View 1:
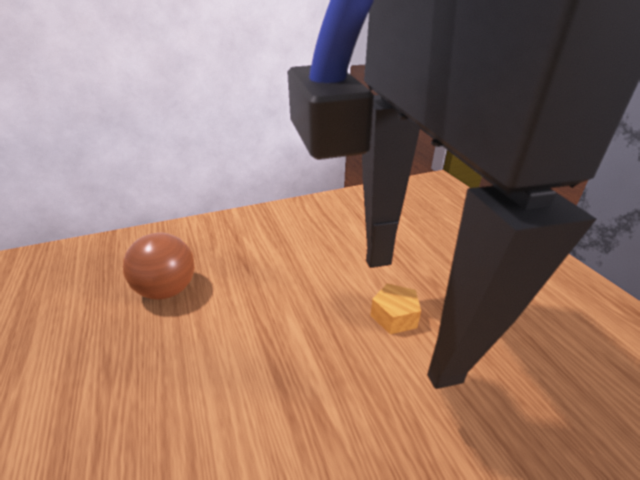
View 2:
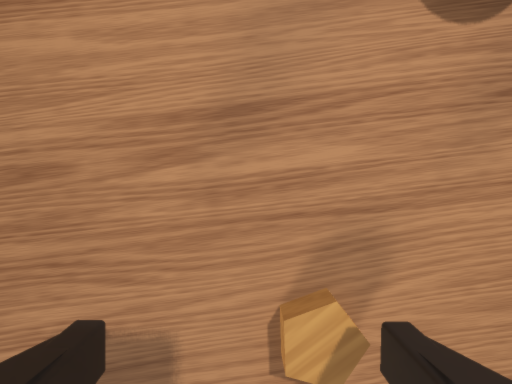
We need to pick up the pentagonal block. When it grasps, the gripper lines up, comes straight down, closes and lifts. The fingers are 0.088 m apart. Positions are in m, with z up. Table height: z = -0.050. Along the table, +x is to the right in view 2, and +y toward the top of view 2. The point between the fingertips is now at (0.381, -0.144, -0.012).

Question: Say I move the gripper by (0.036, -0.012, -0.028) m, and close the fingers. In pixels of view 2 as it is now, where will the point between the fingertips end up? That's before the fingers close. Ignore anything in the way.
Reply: (335, 341)

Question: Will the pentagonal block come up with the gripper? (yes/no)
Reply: yes
